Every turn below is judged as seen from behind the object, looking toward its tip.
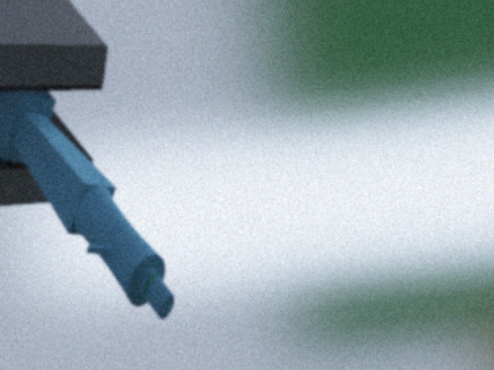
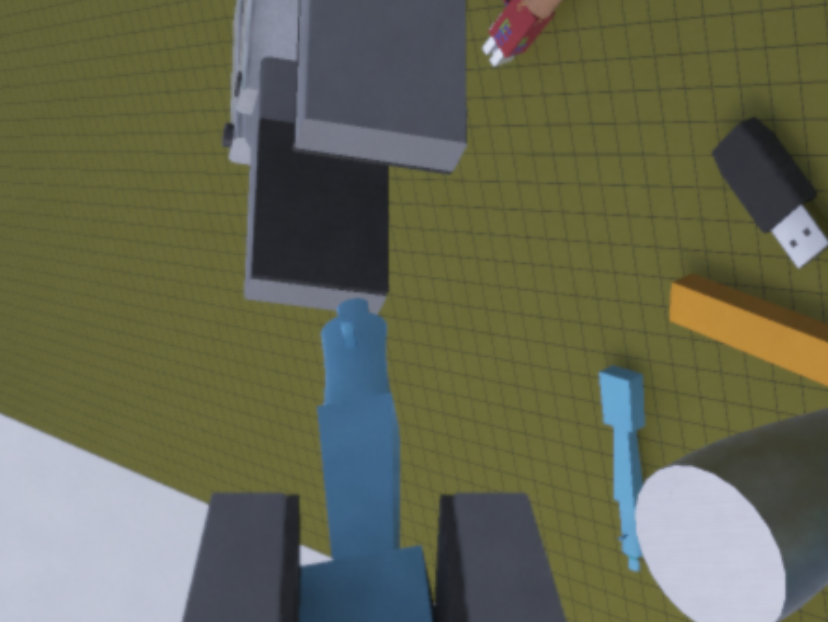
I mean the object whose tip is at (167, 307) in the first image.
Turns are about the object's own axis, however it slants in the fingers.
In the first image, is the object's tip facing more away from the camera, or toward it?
Toward
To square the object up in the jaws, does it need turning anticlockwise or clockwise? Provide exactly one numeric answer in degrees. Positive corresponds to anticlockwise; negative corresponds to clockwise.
-11.9
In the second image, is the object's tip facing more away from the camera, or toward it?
Away
